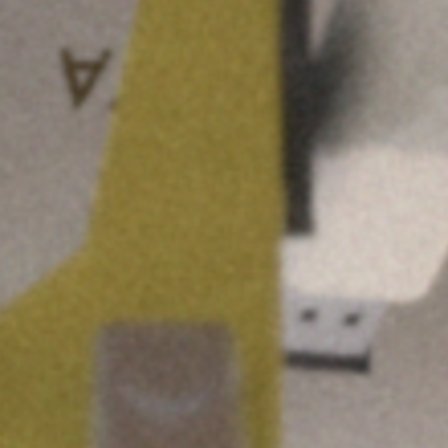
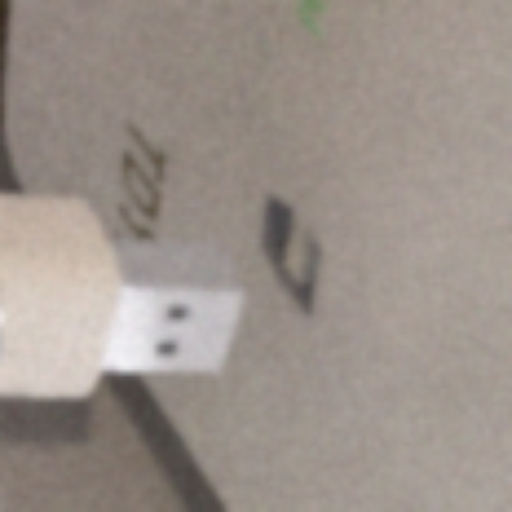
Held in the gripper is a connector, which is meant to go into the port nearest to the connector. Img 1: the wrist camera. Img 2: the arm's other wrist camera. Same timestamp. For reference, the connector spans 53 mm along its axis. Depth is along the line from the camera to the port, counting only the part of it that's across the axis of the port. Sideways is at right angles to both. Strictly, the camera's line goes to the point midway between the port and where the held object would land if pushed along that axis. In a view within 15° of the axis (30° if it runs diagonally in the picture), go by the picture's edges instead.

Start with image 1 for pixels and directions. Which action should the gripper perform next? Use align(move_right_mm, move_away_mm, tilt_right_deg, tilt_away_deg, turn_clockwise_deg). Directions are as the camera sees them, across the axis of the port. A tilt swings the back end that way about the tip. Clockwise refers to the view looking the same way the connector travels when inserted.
align(0.9, 1.7, -13, -10, 6)
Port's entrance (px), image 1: x=324, y=327
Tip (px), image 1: x=313, y=312
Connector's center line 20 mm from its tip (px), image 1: x=372, y=177
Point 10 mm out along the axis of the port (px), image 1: x=324, y=285
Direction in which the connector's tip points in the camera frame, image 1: [-0.21, 0.70, 0.68]
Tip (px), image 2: x=217, y=300
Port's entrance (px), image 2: x=289, y=250
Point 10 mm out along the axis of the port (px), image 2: x=189, y=282
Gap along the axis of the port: 8 mm
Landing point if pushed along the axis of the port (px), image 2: x=300, y=272
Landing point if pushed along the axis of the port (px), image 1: x=313, y=346
